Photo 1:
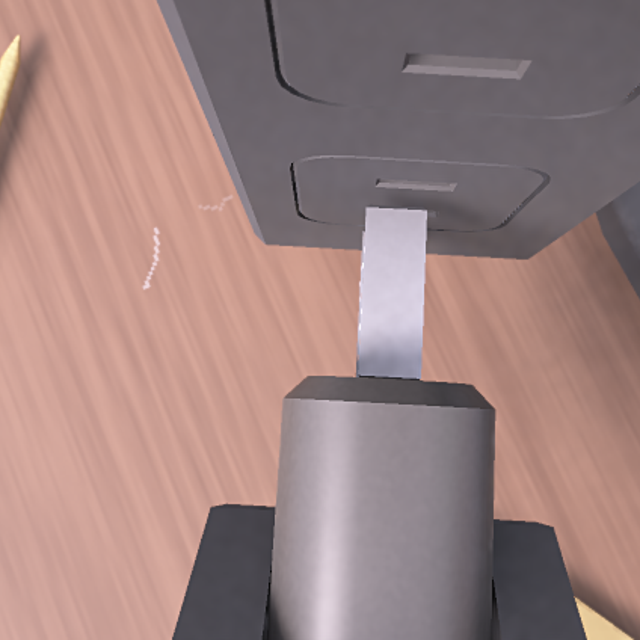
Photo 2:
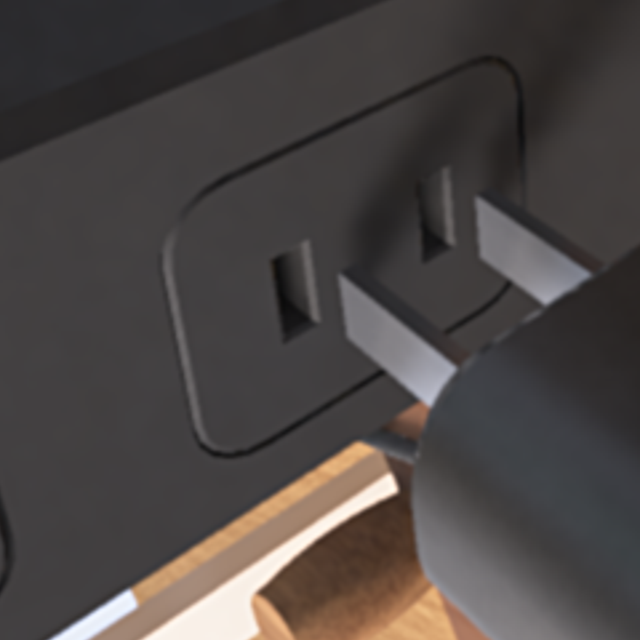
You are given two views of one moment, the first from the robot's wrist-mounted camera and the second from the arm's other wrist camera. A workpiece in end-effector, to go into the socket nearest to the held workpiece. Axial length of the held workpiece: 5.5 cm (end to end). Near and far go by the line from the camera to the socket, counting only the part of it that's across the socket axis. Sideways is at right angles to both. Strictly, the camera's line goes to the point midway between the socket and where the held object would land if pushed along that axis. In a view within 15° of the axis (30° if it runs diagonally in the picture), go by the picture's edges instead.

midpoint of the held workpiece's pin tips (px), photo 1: x=392, y=219
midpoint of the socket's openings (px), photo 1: x=409, y=199
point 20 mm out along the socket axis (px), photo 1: x=401, y=386
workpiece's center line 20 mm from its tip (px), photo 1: x=384, y=401
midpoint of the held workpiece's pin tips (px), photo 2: x=417, y=257
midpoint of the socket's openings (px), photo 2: x=368, y=252
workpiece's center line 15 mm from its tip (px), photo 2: x=547, y=355
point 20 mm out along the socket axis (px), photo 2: x=544, y=389
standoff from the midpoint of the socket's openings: 1.6 mm
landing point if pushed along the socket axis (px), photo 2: x=405, y=248
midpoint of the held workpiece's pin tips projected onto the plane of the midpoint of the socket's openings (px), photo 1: x=393, y=205
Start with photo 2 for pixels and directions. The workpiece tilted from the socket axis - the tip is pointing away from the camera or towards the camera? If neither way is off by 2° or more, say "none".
none
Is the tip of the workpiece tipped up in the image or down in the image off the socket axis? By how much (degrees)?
0.0°
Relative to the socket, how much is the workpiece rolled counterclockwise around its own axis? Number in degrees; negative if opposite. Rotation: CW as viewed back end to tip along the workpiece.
+0.9
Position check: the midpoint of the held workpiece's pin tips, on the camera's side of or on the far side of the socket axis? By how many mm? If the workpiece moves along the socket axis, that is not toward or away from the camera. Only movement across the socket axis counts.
3.1 mm to the far side
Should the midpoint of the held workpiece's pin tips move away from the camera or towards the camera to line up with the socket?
towards
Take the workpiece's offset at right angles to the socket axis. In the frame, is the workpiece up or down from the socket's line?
It's up from the line in the frame.
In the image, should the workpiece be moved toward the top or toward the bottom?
Bottom
